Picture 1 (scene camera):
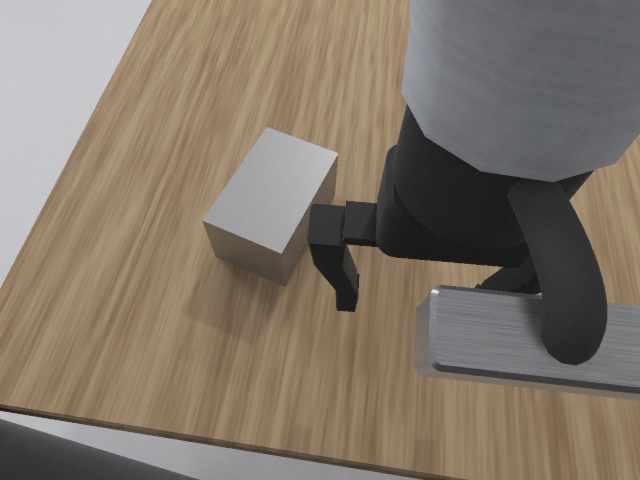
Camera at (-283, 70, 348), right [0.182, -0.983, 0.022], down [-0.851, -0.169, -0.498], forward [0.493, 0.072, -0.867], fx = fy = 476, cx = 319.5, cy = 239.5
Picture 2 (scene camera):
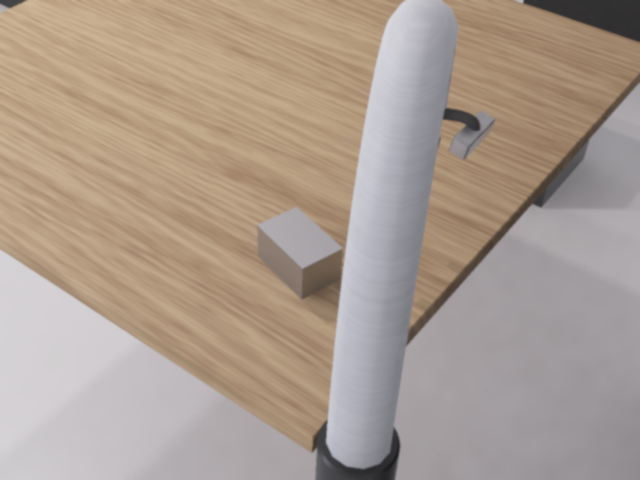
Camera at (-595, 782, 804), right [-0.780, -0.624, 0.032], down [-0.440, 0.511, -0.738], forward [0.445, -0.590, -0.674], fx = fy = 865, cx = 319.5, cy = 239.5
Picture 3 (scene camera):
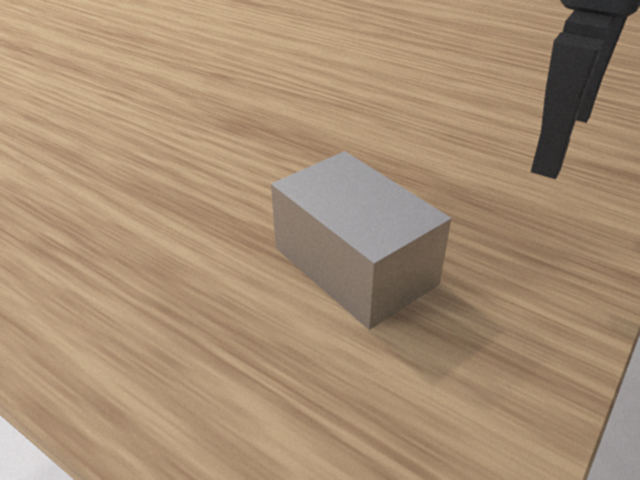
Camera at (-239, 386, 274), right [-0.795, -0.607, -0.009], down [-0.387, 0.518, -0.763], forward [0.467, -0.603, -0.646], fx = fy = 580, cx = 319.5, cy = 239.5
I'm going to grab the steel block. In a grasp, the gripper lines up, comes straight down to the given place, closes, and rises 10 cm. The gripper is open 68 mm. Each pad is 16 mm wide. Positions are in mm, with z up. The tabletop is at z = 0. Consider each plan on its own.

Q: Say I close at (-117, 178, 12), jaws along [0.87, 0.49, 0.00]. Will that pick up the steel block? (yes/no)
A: no

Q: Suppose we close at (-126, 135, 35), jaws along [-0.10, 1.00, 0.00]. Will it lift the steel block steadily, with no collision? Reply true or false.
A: false
